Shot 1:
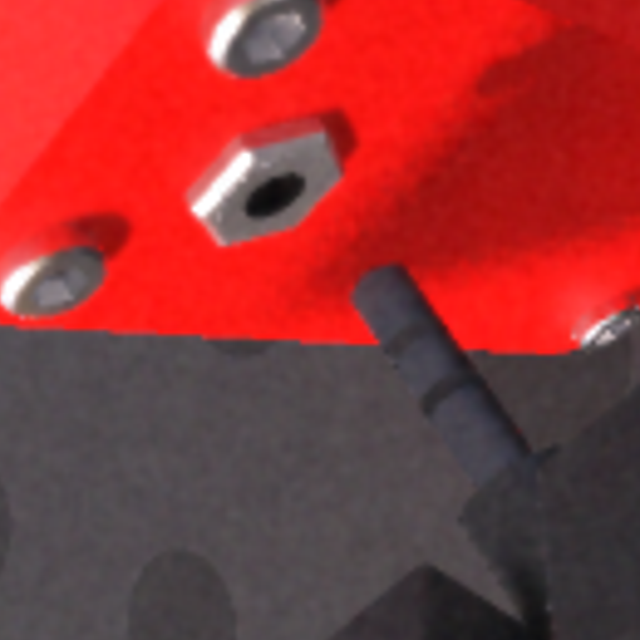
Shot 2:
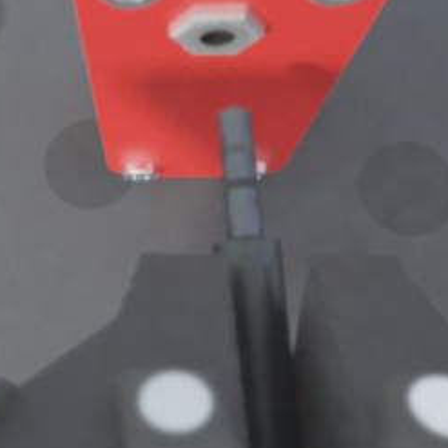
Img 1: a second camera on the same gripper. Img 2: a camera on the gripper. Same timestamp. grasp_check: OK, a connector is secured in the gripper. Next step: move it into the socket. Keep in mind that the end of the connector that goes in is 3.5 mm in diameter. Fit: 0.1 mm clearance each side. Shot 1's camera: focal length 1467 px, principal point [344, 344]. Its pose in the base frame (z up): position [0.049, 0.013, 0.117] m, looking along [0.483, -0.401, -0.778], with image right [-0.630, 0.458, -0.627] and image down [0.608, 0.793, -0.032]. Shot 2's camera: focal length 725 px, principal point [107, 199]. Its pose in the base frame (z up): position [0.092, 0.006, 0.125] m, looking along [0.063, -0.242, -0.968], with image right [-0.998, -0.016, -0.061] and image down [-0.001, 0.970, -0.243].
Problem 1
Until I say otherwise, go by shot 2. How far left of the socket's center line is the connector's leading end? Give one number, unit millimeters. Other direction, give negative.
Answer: -1.5
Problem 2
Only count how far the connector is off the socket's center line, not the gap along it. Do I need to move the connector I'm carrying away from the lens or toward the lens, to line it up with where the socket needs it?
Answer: I need to move it toward the lens.
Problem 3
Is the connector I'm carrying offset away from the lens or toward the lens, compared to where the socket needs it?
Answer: It's offset away from the lens.
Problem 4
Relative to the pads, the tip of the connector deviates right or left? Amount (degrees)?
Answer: Left, 3°
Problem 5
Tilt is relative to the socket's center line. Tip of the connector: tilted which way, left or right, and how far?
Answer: 3° to the left
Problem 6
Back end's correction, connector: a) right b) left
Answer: b
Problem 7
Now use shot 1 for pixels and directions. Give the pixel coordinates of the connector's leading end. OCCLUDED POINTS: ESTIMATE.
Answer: [374, 278]
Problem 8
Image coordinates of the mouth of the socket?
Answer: [274, 195]
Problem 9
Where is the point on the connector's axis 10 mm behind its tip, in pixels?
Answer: [473, 423]
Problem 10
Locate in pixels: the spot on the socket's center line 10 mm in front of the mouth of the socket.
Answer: [358, 339]
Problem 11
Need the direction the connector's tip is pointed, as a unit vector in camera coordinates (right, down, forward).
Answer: [-0.49, -0.76, 0.43]
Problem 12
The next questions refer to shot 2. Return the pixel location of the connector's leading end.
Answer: [233, 109]
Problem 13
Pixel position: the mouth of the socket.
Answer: [217, 38]
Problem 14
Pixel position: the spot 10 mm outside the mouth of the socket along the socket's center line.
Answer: [219, 130]
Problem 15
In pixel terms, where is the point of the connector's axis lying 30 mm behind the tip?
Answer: [261, 416]
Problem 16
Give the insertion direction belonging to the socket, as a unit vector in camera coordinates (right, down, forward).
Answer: [0.02, -0.97, 0.24]
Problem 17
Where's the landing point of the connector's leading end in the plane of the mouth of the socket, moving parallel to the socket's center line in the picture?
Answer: [231, 45]
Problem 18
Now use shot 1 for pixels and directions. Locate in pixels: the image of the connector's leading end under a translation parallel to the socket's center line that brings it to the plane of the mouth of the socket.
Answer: [314, 179]
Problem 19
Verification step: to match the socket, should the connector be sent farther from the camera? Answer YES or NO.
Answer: NO
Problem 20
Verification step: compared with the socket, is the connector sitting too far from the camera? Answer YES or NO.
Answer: YES
